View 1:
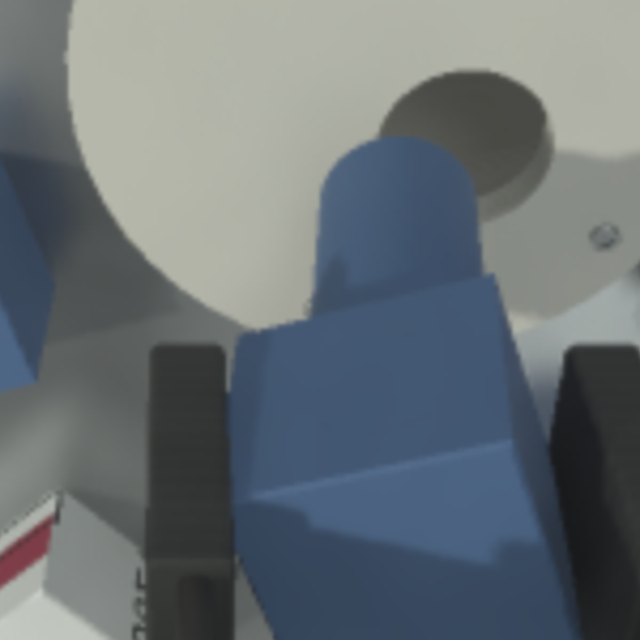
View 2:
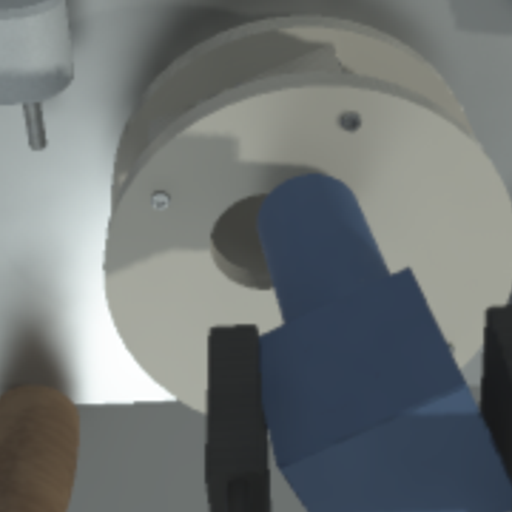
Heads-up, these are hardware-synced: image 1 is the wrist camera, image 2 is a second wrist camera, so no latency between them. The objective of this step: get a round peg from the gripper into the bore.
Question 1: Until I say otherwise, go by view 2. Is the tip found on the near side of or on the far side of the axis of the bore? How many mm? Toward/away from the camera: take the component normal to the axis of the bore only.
near side, 6.8 mm
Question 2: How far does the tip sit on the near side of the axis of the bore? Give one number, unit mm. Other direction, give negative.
6.8
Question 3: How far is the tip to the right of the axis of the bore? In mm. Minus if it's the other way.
10.1
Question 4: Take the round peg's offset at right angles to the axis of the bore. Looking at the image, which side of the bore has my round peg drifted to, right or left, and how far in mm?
Right, 10.1 mm
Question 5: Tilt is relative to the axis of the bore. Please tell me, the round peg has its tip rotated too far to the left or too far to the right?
Too far to the left.
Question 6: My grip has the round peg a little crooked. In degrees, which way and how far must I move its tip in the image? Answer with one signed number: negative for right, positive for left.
-4°
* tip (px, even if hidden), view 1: (397, 199)
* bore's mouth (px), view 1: (464, 150)
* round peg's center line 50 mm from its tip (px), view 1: (399, 397)
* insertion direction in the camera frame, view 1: [0.04, -0.54, 0.84]
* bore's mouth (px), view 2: (266, 243)
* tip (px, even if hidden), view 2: (306, 215)
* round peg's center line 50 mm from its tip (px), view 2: (357, 355)
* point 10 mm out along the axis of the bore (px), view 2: (270, 266)
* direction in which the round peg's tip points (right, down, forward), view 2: [-0.12, -0.55, 0.82]
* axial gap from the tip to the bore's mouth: 2.0 mm
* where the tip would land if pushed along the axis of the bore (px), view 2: (305, 210)
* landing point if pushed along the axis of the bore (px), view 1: (396, 193)
